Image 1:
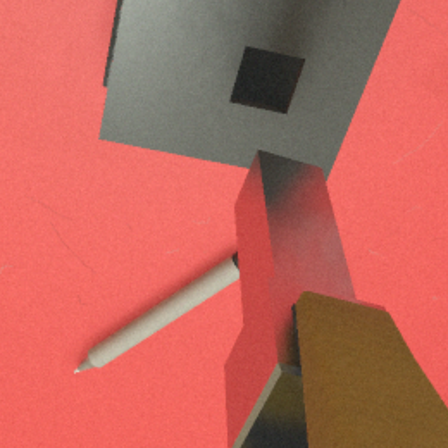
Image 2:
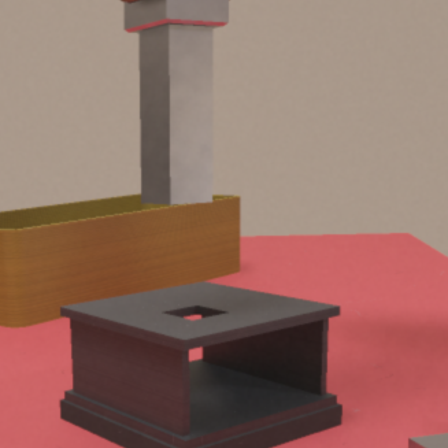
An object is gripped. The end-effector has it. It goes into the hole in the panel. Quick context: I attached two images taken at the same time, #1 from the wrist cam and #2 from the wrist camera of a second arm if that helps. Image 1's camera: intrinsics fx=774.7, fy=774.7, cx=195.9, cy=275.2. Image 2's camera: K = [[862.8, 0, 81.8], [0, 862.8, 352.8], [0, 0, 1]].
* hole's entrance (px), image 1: (266, 81)
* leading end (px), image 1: (277, 187)
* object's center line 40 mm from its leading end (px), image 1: (293, 283)
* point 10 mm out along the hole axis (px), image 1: (269, 97)
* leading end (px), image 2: (176, 202)
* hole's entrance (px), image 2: (195, 312)
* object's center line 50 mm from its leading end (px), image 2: (175, 49)
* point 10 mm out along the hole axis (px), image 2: (194, 285)
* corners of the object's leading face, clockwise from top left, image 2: (141, 203), (182, 200), (212, 202), (170, 204)
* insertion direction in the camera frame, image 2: [0.04, 0.97, 0.25]
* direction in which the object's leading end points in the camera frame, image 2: [0.03, 0.98, 0.22]
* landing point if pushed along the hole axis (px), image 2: (178, 317)
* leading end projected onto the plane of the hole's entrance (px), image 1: (263, 112)
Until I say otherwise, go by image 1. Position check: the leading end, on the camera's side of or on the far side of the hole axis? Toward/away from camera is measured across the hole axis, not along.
far side
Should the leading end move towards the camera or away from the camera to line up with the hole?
towards
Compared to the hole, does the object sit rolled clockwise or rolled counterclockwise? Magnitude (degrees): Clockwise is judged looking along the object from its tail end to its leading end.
clockwise, 5 degrees
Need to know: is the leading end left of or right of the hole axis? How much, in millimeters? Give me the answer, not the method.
left, 2.5 mm
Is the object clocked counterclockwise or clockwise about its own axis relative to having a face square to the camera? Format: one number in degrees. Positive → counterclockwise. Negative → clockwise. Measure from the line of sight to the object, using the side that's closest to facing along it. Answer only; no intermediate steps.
-30
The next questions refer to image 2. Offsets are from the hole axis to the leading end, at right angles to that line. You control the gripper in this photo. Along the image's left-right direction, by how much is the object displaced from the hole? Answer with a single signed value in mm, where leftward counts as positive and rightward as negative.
+6.1 mm
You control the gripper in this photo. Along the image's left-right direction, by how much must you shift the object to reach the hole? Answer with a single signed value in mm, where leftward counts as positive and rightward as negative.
-6.1 mm
